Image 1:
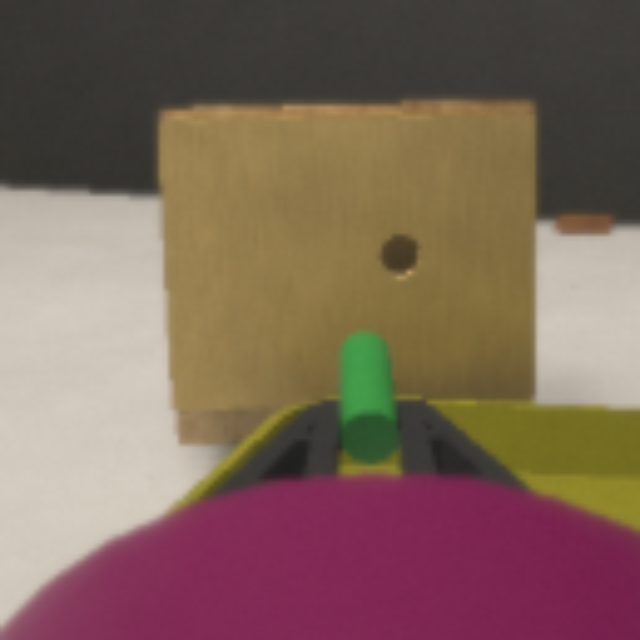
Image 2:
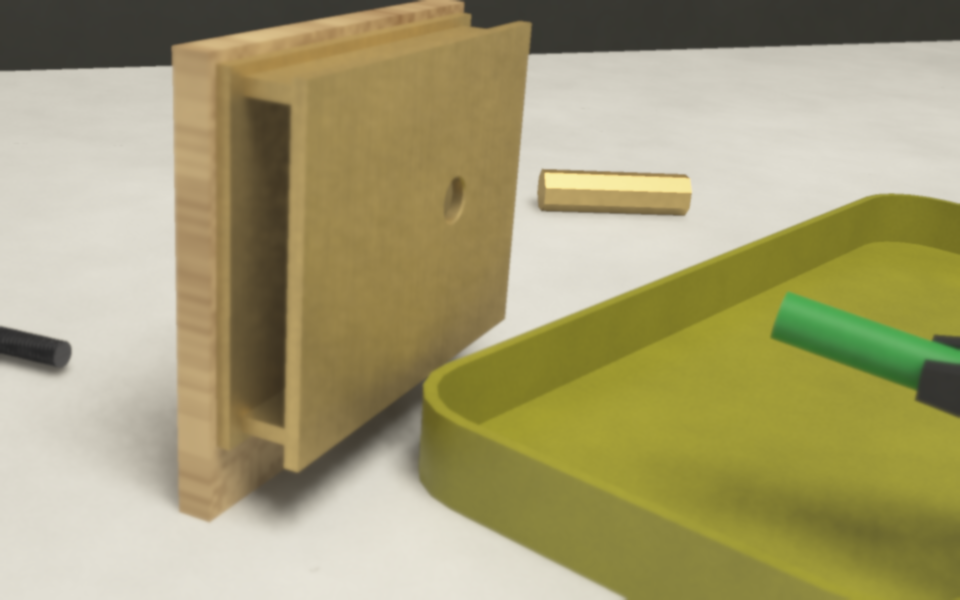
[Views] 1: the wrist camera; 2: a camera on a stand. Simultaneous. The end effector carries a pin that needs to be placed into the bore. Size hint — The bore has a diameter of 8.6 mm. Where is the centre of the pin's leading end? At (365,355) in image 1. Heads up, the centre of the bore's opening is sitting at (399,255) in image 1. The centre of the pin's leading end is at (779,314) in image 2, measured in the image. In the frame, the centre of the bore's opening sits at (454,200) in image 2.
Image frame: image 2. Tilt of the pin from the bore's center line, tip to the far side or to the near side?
Near side

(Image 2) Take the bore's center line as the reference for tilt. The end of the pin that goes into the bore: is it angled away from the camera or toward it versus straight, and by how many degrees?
Toward the camera, 4°
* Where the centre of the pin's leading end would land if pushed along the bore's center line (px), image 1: (364,281)

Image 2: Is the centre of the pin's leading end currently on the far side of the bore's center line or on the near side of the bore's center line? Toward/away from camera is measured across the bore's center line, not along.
Near side

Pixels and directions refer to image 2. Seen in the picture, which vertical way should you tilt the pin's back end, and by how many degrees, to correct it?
Up, 7°

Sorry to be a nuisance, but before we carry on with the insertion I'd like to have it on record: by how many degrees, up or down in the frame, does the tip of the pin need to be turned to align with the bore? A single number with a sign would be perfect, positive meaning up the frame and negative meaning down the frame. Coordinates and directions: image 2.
-7°
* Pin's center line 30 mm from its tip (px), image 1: (370,436)
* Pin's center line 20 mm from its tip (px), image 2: (898,357)
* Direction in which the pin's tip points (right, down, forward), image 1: [-0.04, -0.27, 0.96]
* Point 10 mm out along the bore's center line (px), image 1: (401,263)
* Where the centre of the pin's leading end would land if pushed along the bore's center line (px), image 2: (433,238)
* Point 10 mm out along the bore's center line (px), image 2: (502,210)

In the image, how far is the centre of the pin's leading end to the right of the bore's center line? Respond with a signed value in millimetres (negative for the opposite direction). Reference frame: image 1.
-8

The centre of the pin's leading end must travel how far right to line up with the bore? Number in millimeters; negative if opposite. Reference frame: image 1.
+8
